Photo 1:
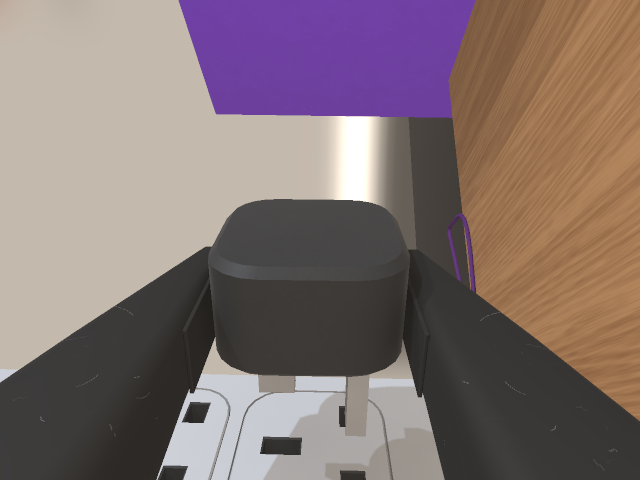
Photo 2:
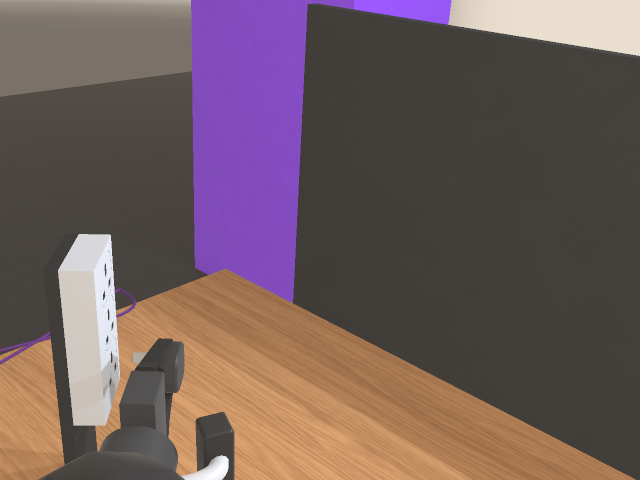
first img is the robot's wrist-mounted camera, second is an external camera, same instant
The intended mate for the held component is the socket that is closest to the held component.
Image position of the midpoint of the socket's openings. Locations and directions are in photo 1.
(312, 446)

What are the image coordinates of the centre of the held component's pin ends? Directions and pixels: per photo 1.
(310, 388)

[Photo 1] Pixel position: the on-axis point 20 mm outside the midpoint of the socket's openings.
(312, 377)

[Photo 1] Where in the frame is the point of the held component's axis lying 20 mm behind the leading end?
(310, 314)

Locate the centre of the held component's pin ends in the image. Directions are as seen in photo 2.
(133, 365)

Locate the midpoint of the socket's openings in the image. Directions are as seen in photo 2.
(112, 364)

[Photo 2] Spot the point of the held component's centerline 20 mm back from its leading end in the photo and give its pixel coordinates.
(157, 366)

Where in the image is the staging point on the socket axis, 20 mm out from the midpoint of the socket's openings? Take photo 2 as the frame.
(136, 364)

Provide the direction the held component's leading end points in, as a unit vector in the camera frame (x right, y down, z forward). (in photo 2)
[-1.00, -0.05, -0.03]

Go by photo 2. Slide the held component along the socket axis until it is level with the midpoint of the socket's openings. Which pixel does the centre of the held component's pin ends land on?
(111, 364)

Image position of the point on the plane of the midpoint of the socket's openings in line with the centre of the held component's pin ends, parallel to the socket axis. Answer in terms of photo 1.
(310, 449)

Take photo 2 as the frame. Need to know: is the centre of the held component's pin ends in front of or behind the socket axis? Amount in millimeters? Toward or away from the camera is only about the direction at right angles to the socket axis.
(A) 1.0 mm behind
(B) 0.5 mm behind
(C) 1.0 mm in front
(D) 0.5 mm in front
C

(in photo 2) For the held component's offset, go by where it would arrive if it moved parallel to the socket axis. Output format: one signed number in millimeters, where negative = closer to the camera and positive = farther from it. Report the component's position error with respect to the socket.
-1.0

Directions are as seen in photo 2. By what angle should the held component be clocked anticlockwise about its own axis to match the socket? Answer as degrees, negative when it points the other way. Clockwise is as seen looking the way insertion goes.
-1

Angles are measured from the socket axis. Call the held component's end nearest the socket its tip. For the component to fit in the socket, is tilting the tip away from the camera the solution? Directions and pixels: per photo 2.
No

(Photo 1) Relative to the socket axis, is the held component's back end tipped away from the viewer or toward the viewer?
toward

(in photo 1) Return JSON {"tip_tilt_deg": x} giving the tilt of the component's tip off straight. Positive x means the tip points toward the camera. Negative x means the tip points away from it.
{"tip_tilt_deg": -4}
